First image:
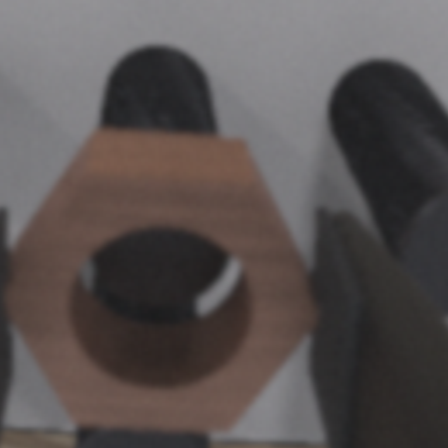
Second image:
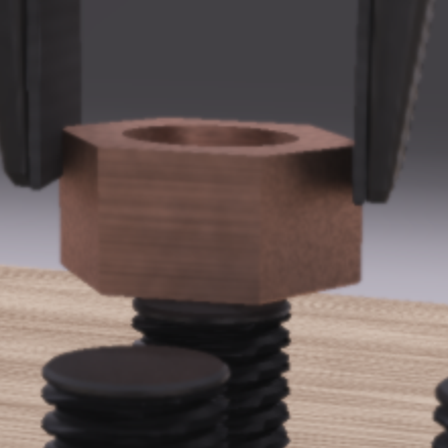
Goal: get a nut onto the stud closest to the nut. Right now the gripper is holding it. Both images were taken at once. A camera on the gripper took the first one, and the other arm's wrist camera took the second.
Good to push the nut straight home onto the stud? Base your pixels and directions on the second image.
Yes. It's lined up and straight, so push it straight on.
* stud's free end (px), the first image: (161, 243)
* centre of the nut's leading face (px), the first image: (159, 252)
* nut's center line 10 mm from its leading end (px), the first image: (160, 293)
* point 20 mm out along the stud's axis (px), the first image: (163, 329)
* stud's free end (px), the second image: (211, 298)
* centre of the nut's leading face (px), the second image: (210, 275)
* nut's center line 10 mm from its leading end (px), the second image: (210, 173)
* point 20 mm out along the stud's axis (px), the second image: (213, 92)
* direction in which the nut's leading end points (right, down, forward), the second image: [-0.05, 0.97, 0.25]
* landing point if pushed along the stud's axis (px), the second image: (209, 298)
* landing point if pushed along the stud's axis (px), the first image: (159, 243)
